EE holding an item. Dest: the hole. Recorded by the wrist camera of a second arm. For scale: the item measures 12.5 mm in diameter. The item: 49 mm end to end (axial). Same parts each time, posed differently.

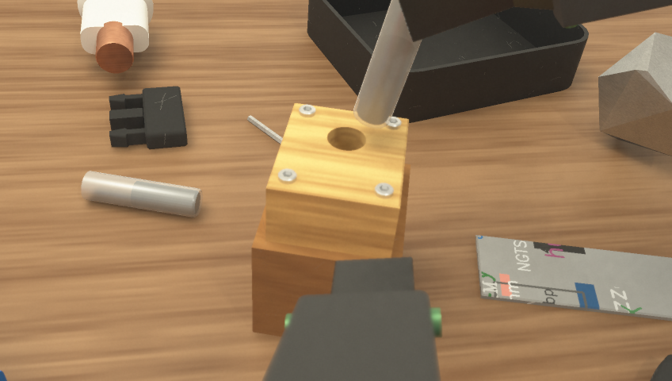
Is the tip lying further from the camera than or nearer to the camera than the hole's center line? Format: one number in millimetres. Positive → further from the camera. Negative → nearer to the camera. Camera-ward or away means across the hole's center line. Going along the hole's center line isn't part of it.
1.0
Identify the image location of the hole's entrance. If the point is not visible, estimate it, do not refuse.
(346, 138)
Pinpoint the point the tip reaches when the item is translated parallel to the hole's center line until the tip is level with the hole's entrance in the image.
(367, 139)

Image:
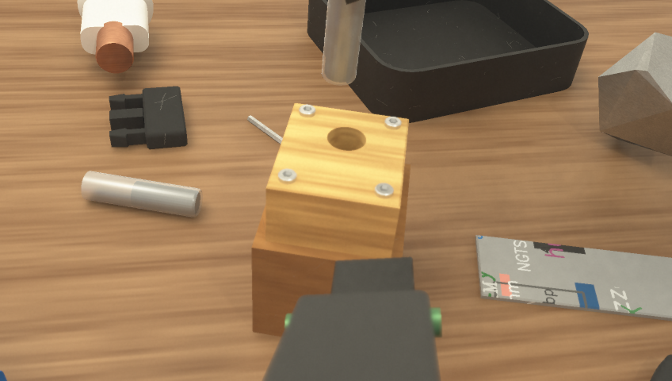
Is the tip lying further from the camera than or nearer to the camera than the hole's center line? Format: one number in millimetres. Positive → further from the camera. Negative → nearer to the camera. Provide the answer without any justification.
28.9
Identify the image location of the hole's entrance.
(346, 138)
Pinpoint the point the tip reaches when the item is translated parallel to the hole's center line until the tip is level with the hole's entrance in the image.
(337, 90)

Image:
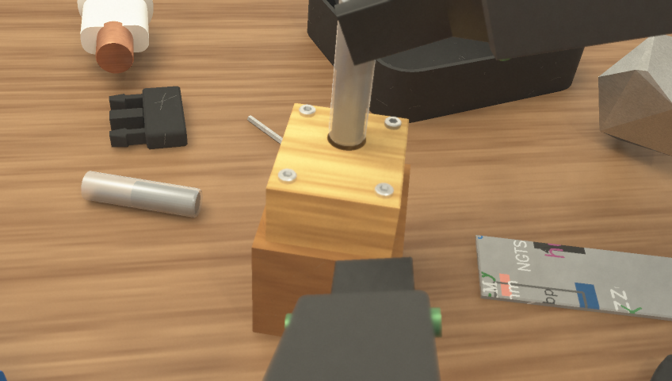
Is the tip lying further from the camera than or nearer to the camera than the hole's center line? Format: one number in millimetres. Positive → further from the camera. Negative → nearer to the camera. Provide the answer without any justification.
0.0
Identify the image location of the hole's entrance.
(346, 138)
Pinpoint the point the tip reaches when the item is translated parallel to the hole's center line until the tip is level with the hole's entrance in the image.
(346, 138)

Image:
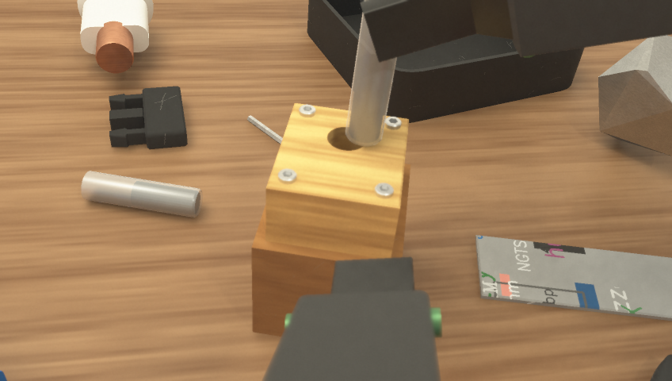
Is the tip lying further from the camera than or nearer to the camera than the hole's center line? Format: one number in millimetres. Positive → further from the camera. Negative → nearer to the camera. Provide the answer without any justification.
1.1
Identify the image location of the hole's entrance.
(346, 138)
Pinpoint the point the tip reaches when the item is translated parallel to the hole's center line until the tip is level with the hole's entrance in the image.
(363, 138)

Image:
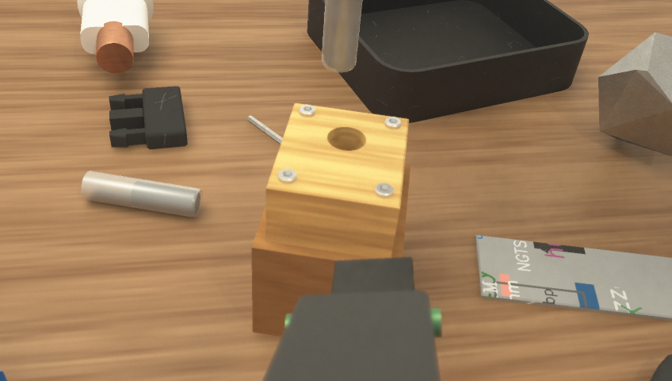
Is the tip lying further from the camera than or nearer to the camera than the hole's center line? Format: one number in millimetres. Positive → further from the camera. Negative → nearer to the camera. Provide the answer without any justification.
31.9
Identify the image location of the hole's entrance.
(346, 138)
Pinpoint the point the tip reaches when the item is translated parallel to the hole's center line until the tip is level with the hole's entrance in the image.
(336, 85)
